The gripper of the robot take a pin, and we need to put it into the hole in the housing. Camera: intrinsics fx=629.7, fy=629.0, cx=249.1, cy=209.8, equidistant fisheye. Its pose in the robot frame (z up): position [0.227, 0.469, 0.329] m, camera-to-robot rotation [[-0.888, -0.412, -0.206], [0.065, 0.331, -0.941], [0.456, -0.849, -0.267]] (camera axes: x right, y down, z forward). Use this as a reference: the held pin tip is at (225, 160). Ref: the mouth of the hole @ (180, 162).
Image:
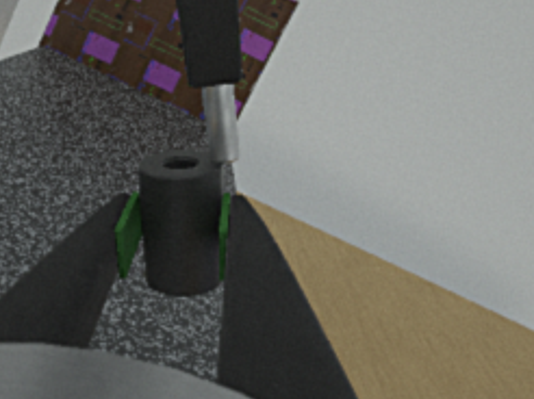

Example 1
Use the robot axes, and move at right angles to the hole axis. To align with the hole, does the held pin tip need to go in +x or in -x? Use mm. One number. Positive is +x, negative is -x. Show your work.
Move right ≈ -10.7 mm, along [-0.89, -0.01, 0.45]
Move away from the camera ≈ 0.6 mm, along [0.05, -1.00, 0.07]
x: -10.7 × -0.89 + 0.6 × 0.05 = 9.6 mm
So: 9.6

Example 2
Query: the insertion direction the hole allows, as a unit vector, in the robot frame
[-0.45, -0.08, -0.89]

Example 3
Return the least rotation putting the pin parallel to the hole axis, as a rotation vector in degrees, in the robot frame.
[-3, -6, 2]

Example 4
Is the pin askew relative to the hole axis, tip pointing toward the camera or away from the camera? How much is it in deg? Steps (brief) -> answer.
If it were straight, the pin would be seen about 71° from end-on
It's seen about 74° from end-on
Its tail end leans 74 - 71 = 3° away from the camera, so its tip points toward the camera
So: Toward, 3°

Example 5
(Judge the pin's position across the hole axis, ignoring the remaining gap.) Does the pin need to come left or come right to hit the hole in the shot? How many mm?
Left, 10.7 mm

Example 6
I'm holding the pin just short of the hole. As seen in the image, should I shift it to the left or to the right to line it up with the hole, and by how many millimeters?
To the left, 10.7 mm

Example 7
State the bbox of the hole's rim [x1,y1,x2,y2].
[164, 157, 196, 168]

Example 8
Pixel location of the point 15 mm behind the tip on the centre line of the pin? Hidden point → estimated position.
(218, 98)

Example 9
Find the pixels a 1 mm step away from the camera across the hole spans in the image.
1.4

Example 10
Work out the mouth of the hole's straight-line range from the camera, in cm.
15.0 cm

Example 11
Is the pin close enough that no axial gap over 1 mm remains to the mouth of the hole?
Yes

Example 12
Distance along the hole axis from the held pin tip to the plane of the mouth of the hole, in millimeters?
0.5 mm

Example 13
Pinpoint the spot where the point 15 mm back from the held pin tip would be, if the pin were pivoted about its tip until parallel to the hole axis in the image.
(225, 99)

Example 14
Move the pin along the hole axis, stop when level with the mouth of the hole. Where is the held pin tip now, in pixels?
(225, 162)
